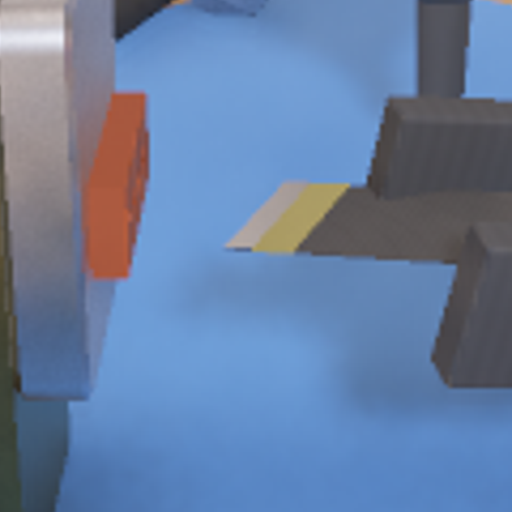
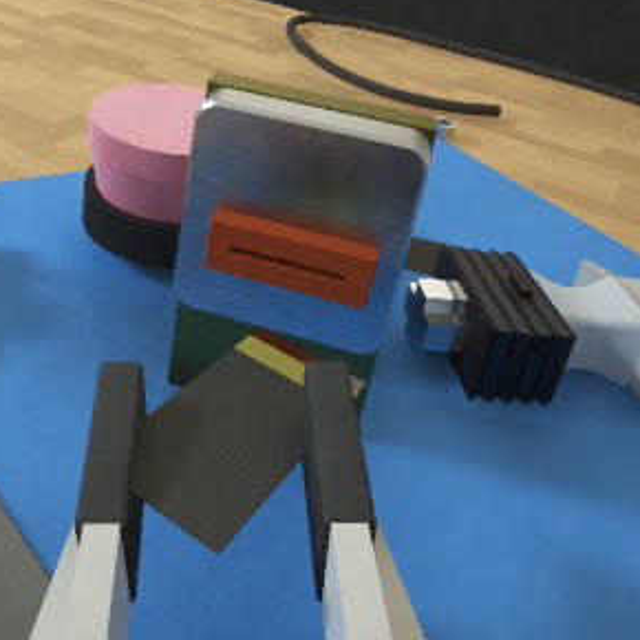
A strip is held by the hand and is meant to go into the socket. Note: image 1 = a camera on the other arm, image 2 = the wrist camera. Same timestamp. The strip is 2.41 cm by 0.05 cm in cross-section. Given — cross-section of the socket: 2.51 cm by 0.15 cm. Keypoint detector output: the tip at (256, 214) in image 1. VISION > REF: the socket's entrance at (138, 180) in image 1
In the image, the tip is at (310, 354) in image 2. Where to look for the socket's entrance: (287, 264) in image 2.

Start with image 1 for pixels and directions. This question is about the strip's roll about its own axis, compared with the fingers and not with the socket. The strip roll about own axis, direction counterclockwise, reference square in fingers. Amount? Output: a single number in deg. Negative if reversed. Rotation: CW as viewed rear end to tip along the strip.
-12.0
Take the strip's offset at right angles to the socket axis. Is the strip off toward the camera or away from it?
away
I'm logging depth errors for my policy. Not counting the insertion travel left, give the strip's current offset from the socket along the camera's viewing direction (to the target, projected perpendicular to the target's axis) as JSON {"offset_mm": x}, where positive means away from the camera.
{"offset_mm": 12}
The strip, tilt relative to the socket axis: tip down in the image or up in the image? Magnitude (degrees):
Up, 3.1°
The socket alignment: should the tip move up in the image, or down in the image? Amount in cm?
Up, 0.5 cm
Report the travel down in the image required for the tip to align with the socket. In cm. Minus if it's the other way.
-0.5
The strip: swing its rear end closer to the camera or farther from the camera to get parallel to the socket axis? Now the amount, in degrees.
Farther, 20.0°
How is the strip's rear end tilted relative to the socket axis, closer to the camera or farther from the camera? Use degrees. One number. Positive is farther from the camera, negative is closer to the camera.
-20.0
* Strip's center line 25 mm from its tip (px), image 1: (427, 223)
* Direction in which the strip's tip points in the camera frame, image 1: [-0.88, -0.11, 0.47]
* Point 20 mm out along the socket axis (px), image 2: (268, 318)
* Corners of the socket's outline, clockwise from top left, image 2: (231, 246), (345, 276), (344, 282), (230, 252)
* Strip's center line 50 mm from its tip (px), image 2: (155, 500)
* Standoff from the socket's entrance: 1.6 cm
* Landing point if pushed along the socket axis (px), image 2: (321, 309)
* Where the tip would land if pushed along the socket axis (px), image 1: (145, 215)
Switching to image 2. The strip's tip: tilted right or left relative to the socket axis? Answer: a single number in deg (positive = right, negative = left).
19.9
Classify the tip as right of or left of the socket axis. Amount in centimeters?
Right, 1.0 cm
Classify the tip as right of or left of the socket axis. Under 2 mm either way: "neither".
Right
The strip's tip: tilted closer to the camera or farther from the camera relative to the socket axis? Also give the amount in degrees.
Farther, 3.7°
